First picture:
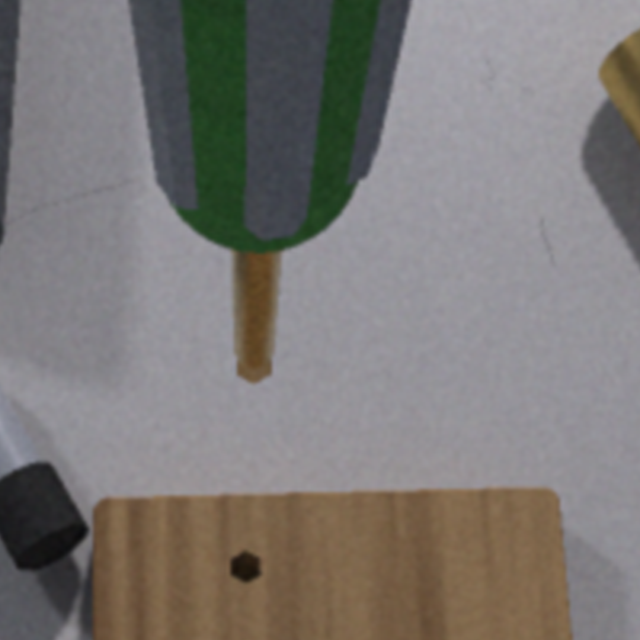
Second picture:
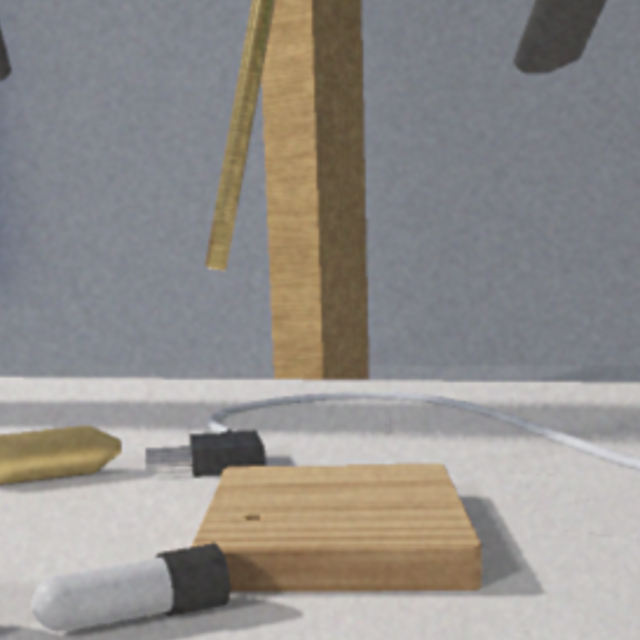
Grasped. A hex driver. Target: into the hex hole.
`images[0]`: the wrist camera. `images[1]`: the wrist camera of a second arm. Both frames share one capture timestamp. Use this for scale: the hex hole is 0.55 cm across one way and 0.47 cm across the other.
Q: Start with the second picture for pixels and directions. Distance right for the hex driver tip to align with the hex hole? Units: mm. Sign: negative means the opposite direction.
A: 5.9
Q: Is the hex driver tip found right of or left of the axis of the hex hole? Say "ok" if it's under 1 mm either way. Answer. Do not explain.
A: Left
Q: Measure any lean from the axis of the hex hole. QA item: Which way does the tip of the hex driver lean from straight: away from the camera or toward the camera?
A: The tip leans 3° away from the camera.
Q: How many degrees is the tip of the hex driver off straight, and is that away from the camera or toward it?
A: 3°, away from the camera
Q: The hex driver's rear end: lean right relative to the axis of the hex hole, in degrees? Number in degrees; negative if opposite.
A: 14
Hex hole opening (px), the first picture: (246,567)
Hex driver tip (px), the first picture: (253,365)
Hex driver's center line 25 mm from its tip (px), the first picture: (255,317)
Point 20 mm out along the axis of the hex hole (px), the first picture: (249,520)
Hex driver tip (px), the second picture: (215,268)
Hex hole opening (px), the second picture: (253,517)
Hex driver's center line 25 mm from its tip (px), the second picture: (236,152)
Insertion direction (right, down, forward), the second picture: [0.06, 0.97, 0.22]
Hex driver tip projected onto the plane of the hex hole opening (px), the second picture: (228,517)
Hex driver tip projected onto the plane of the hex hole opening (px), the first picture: (243,531)
